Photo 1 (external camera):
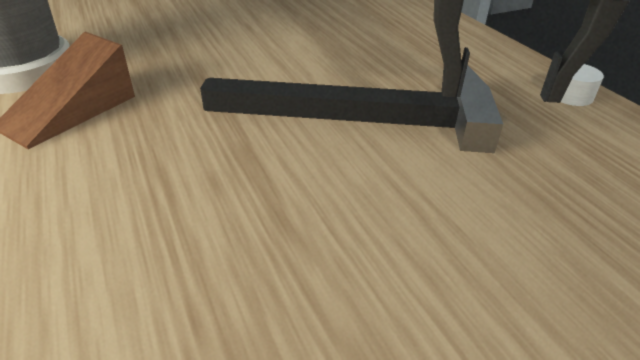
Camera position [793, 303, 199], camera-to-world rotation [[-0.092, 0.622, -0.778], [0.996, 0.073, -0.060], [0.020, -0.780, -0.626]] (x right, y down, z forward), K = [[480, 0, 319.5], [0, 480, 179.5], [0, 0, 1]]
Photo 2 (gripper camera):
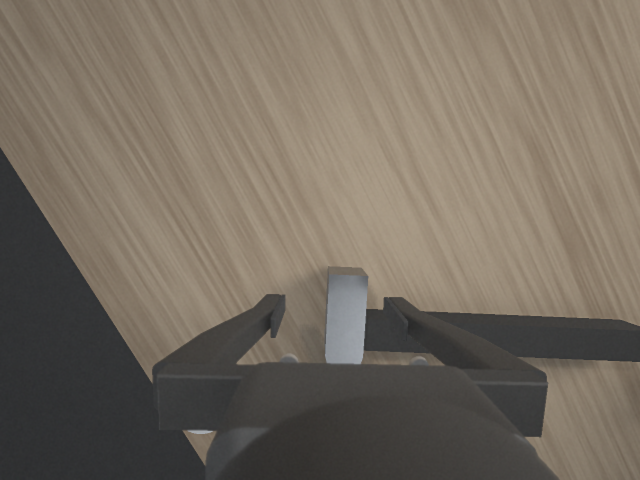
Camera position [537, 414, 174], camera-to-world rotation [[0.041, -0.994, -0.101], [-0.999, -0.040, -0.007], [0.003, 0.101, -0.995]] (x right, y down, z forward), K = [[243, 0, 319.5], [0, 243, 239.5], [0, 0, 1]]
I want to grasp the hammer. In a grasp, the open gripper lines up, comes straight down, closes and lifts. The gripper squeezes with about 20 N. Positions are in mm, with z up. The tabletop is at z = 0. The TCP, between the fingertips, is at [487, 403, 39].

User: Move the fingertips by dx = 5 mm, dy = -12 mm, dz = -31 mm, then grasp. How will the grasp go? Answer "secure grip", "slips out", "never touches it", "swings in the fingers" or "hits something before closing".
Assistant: secure grip

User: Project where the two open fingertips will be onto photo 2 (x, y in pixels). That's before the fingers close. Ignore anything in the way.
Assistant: [309, 280] and [389, 282]
